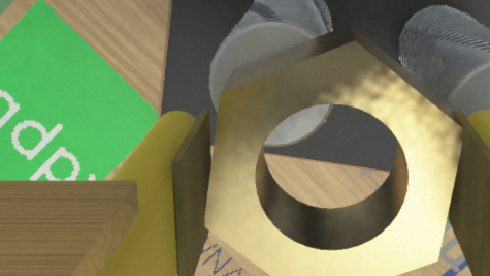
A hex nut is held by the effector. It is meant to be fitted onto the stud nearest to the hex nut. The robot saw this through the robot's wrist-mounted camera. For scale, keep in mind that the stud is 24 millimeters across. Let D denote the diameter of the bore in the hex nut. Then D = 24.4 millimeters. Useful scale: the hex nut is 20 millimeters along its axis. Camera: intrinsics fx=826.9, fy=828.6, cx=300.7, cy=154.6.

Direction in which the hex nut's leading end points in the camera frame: [0.02, -0.28, 0.96]
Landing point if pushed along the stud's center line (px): (330, 143)
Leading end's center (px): (330, 145)
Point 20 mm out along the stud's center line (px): (265, 111)
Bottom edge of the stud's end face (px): (273, 144)
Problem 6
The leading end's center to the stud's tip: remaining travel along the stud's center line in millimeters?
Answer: Unclear when looking along the axis: probably 0 to 12 mm. A side view would settle it.
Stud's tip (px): (272, 86)
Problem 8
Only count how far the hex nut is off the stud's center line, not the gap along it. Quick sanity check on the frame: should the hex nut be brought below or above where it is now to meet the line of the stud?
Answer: Above
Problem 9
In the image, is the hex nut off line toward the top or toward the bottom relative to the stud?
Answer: Toward the bottom
